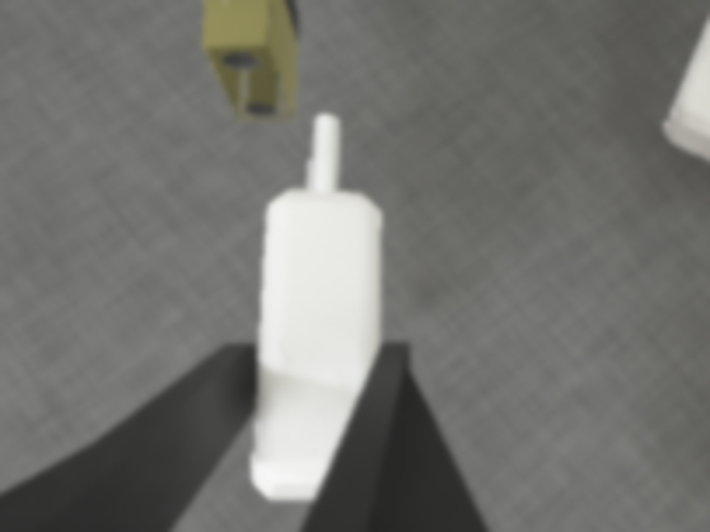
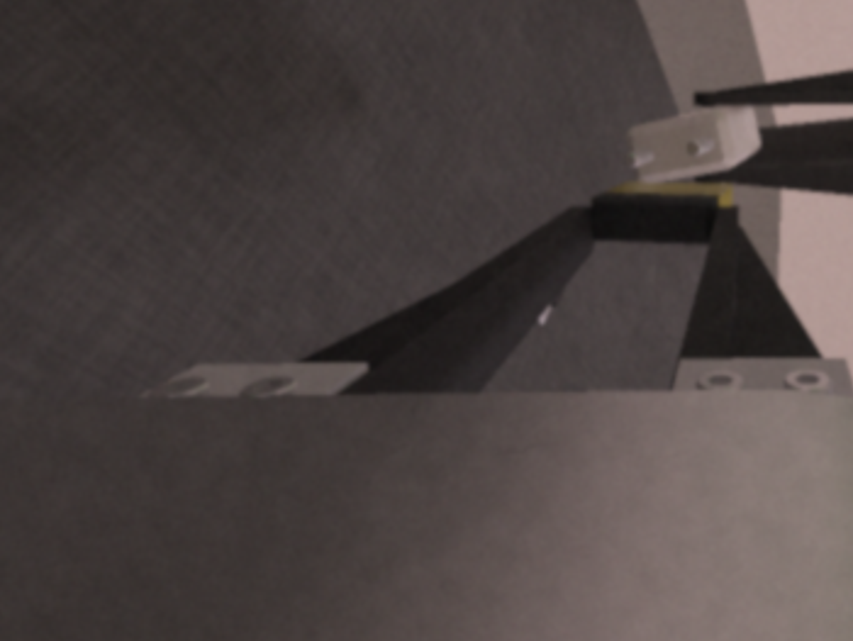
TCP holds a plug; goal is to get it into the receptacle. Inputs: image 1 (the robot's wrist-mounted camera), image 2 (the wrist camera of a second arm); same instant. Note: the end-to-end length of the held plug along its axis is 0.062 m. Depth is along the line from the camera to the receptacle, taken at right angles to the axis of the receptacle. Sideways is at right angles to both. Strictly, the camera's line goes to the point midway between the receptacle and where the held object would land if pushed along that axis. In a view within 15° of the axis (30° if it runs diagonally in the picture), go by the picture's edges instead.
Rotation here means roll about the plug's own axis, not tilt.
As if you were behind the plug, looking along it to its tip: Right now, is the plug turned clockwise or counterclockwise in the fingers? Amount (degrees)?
12° clockwise

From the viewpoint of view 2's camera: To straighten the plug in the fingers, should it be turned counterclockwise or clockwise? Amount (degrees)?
12° clockwise

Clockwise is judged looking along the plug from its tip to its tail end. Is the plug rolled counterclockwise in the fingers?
yes
